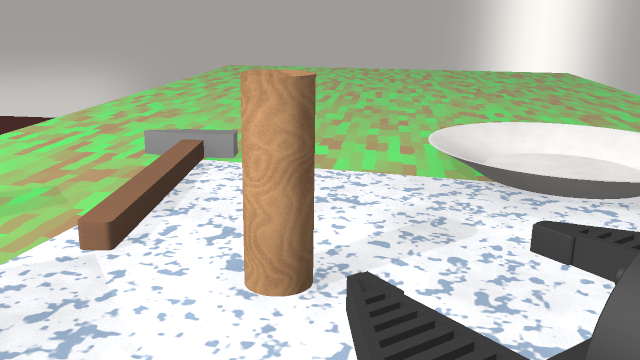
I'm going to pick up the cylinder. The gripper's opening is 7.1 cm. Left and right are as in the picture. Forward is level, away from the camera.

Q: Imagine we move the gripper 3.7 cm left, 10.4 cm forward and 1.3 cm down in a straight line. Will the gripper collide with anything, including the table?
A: Yes
